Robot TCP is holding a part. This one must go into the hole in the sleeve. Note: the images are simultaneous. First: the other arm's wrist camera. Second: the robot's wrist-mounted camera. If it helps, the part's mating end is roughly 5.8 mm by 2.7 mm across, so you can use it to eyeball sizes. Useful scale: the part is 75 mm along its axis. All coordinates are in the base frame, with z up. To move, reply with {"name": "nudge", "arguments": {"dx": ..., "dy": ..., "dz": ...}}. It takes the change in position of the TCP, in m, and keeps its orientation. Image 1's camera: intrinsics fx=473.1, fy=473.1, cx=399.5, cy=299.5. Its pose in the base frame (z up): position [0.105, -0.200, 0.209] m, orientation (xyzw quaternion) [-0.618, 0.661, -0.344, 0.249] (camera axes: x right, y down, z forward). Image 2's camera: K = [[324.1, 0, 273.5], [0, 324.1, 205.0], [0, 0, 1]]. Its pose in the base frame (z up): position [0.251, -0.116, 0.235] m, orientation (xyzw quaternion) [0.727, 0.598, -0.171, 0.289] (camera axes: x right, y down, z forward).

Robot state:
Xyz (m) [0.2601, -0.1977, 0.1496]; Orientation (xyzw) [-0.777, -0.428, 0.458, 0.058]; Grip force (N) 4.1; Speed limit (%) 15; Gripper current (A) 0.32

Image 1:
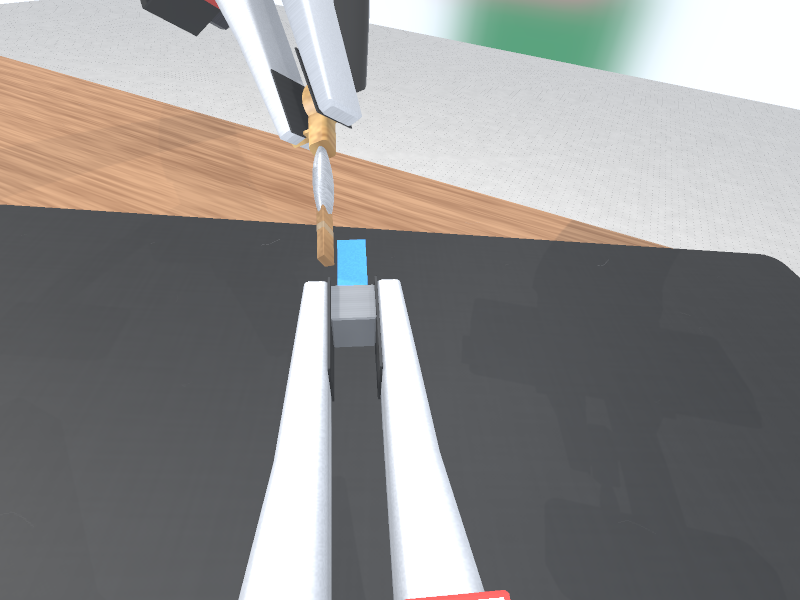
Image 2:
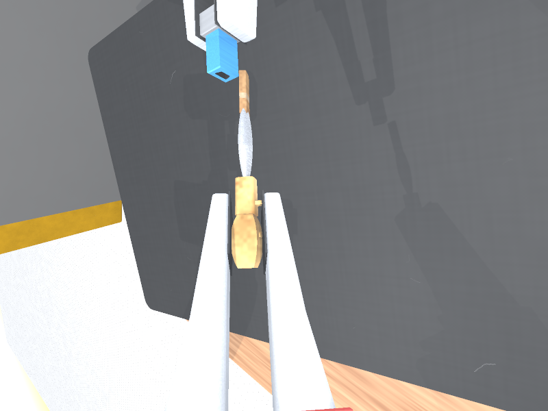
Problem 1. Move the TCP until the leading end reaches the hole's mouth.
{"name": "nudge", "arguments": {"dx": -0.0015, "dy": -0.0070, "dz": 0.0044}}

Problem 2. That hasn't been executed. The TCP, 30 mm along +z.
{"name": "nudge", "arguments": {"dx": 0.0000, "dy": 0.0000, "dz": 0.0300}}

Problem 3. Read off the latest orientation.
[-0.777, -0.428, 0.458, 0.058]
